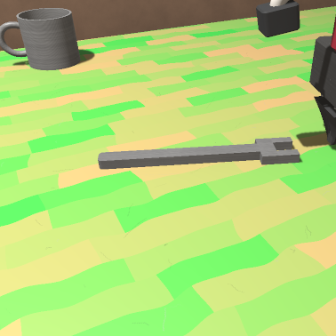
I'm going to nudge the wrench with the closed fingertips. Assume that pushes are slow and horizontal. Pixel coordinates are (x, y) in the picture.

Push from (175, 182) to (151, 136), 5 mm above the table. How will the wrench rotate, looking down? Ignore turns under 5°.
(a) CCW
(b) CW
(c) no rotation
b
